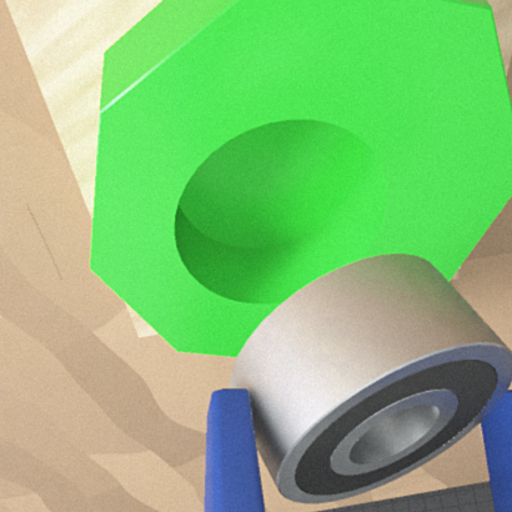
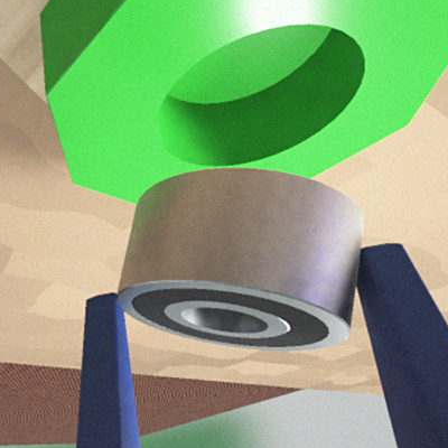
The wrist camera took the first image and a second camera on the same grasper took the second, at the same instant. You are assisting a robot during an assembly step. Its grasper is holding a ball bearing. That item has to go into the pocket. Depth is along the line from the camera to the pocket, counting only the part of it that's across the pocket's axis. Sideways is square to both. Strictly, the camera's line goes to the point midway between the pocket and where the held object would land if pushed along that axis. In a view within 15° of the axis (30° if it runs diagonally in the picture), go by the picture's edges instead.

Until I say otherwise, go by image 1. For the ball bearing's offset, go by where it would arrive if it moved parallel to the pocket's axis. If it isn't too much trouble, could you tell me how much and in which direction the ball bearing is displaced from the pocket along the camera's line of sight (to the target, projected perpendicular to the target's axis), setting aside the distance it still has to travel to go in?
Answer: 8.1 mm away from the camera
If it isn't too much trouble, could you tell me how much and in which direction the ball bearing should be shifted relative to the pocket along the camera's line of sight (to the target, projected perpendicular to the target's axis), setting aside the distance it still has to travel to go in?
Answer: 8.1 mm toward the camera
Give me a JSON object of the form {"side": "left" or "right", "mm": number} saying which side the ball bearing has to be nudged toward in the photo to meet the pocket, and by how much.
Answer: {"side": "left", "mm": 5.8}
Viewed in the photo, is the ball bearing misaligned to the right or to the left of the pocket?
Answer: Right
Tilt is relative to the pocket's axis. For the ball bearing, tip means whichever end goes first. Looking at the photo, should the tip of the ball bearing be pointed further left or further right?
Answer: It should be pointed further right.
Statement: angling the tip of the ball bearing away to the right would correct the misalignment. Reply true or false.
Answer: true
